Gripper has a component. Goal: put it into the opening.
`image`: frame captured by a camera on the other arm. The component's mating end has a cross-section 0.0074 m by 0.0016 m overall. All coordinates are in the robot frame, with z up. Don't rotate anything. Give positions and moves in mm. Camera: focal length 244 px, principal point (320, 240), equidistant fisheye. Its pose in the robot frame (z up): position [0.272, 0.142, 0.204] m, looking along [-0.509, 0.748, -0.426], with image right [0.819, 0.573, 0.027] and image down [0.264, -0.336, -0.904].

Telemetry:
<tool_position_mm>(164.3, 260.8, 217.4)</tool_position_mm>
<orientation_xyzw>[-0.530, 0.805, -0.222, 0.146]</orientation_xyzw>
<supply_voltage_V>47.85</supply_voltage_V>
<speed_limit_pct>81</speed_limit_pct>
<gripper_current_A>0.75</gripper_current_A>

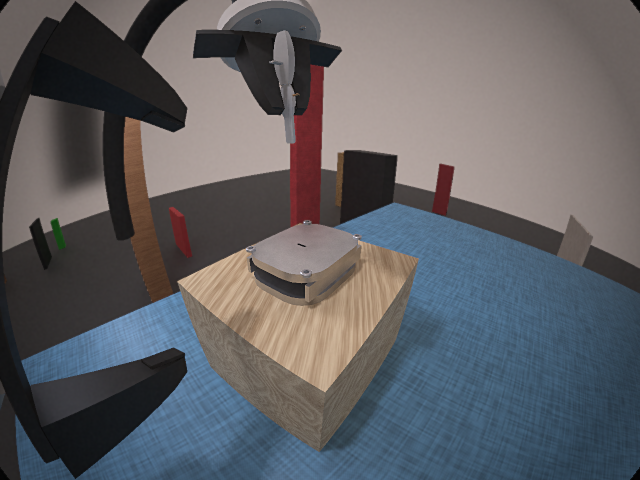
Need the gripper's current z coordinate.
217.4
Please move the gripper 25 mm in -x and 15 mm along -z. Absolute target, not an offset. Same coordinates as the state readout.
(139.3, 260.8, 202.4)
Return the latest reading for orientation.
[-0.530, 0.805, -0.222, 0.146]
